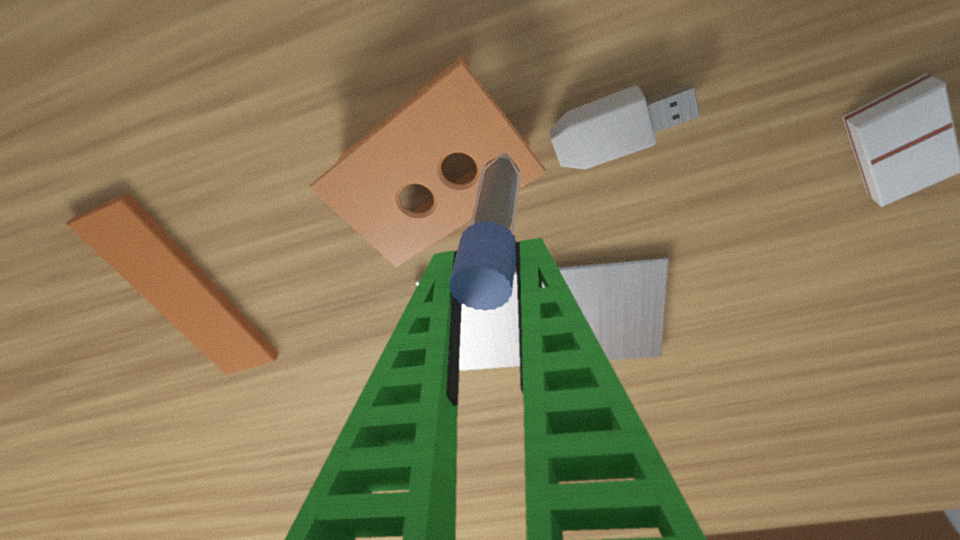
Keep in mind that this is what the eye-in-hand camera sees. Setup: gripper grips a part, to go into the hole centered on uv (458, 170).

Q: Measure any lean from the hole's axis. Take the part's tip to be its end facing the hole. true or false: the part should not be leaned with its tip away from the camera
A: false
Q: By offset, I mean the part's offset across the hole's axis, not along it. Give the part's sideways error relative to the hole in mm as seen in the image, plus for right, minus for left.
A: +11 mm
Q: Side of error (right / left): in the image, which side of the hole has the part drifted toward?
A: Right
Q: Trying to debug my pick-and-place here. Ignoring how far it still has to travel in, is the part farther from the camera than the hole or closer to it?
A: Closer
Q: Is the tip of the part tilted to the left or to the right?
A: The tip is tilted to the right.
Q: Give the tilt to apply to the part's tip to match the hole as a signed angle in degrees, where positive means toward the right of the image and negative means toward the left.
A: -4°
